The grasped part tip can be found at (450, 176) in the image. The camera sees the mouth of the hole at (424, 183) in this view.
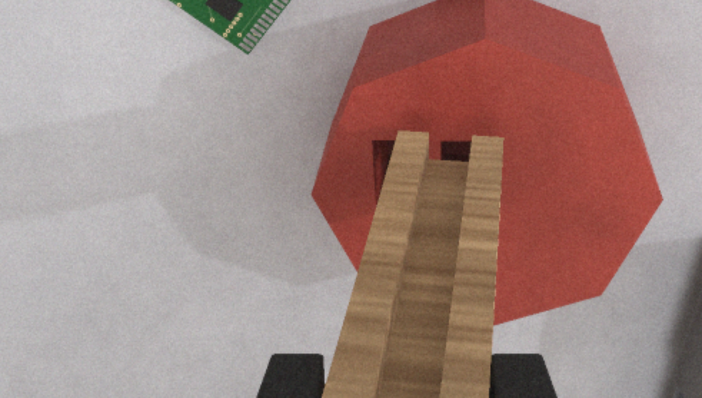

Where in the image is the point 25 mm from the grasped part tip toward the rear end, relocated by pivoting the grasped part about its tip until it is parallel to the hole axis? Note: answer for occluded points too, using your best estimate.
(447, 241)
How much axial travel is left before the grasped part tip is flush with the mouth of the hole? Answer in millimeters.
13 mm
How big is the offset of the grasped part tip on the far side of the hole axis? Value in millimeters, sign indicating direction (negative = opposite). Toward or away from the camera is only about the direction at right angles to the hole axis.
-12
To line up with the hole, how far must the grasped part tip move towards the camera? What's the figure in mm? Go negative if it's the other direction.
-12
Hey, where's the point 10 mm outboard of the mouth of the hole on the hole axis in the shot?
(422, 206)
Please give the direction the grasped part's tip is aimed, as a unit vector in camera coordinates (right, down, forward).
[0.13, -0.42, 0.90]
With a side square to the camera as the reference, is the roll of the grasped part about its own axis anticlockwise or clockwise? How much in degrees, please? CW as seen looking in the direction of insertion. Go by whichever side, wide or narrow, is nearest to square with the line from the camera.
7° anticlockwise
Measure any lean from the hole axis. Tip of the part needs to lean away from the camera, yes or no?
No
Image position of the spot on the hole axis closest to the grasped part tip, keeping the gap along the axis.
(422, 214)
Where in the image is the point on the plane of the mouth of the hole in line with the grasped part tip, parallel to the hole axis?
(451, 147)
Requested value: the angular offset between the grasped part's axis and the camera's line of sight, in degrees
33
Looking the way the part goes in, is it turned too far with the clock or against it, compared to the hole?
With it
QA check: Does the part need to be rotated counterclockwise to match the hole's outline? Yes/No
Yes
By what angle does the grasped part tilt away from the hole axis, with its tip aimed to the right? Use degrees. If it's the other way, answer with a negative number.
4
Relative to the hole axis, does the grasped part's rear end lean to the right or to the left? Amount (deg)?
4° left
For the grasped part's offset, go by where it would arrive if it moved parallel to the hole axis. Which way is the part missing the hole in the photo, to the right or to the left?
It's missing it to the right.
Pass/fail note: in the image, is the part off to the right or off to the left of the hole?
Off to the right
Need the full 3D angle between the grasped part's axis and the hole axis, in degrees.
4
